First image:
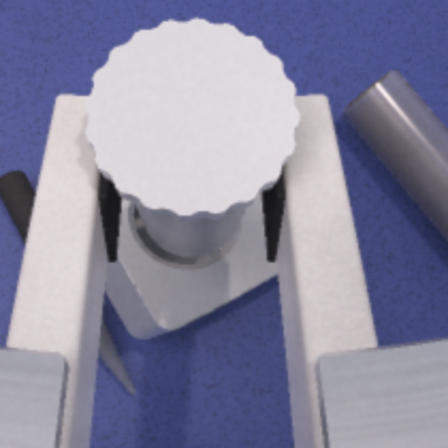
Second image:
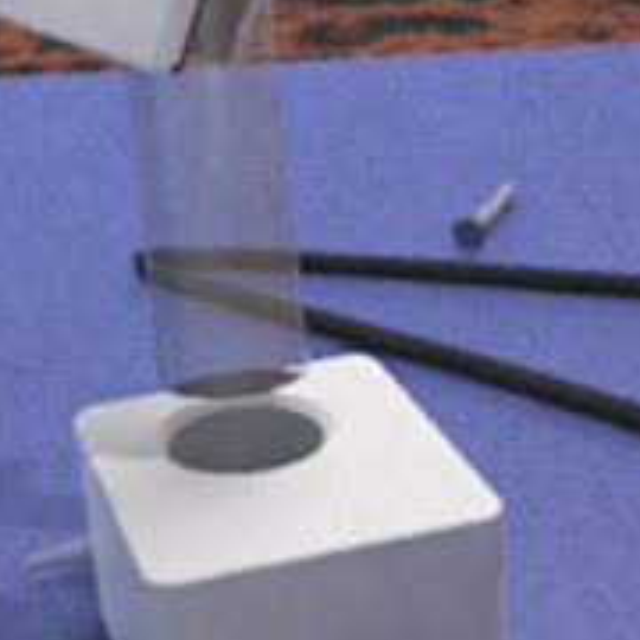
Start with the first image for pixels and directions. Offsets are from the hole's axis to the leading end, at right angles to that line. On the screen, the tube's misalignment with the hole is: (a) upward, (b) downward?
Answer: (b) downward
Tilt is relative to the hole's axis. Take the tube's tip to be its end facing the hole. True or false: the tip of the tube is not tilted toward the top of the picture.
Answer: False
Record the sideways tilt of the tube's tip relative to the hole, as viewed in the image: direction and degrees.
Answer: Right, 14°
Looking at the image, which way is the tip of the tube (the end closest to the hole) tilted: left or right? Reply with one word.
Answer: right
